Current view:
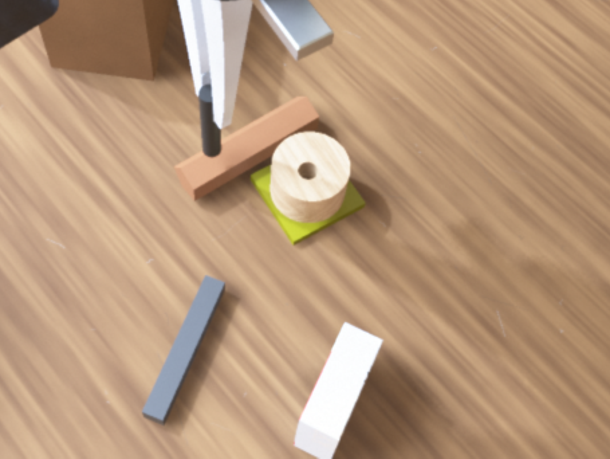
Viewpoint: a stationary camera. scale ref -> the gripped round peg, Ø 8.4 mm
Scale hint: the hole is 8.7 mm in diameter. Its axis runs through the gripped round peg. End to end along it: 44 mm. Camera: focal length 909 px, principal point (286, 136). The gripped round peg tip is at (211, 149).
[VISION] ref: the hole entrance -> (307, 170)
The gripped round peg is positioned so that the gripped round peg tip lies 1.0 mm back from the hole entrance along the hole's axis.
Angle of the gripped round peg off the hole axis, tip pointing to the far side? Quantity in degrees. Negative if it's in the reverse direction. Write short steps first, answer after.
If it were straight, the gripped round peg would be seen about 30° from end-on
It's seen about 30° from end-on
Its top leans 30 - 30 = 0°
=> 0
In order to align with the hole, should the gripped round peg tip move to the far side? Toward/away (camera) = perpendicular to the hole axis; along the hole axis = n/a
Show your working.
Tip at (211, 149), hole at (307, 170)
Gap along the axis ≈ 1.0 mm
Pushed straight in, it lands at (212, 150)
Its miss has a component of 16.3 px to the far side
Scale that way ≈ 2.03 px/mm
Offset = 16.3 / 2.03 = 8.0 mm
=> No
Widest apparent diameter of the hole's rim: 20 px
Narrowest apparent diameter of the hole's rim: 18 px
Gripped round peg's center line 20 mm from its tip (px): (210, 124)
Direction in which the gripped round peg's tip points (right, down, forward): [-0.04, 0.51, 0.86]
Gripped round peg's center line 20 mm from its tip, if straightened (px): (210, 124)
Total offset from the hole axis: 42.3 mm
